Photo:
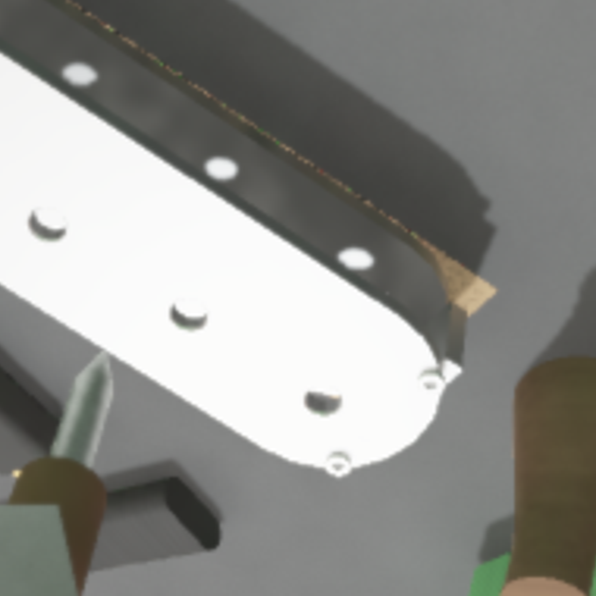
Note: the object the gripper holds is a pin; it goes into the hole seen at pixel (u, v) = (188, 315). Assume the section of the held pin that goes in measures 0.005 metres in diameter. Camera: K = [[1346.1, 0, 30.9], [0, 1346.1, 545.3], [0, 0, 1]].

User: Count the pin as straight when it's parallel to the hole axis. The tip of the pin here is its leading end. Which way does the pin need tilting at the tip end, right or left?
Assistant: Right
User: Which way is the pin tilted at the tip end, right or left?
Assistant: Left
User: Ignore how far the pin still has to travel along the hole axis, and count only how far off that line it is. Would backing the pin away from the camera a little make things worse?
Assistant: No
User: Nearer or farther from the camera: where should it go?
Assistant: farther
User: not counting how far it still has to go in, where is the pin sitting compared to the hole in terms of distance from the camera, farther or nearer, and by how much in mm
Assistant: nearer, 14 mm
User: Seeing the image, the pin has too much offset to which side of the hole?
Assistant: The left
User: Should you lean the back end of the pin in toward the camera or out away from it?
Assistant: away
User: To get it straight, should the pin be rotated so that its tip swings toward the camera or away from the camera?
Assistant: Toward the camera
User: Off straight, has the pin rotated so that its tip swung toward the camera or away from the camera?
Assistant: Away from the camera
